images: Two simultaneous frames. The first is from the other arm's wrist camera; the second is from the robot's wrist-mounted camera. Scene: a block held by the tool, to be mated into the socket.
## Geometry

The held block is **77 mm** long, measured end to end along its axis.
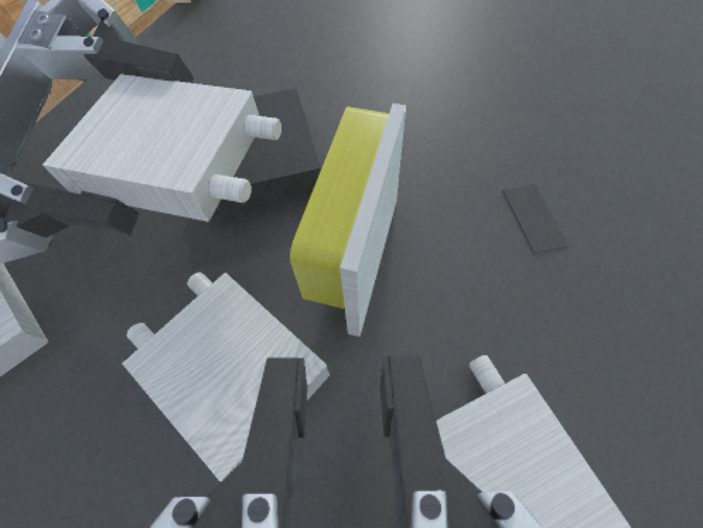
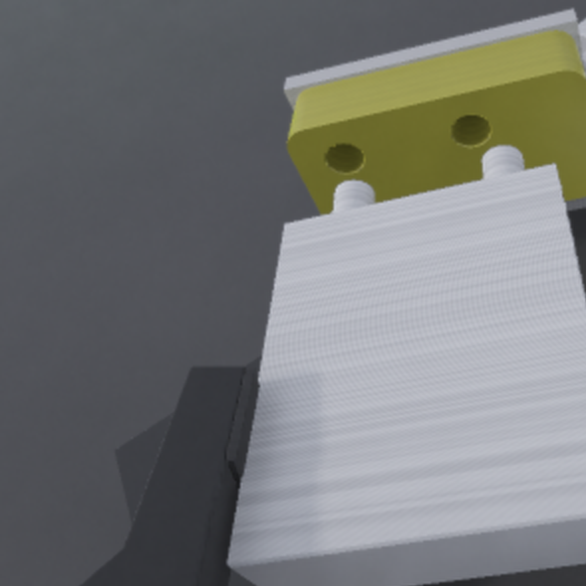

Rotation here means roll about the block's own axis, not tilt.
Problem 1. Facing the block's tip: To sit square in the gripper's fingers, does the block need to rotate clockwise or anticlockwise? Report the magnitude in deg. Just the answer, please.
Anticlockwise, 16°

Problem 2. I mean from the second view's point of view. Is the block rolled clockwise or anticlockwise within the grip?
Anticlockwise
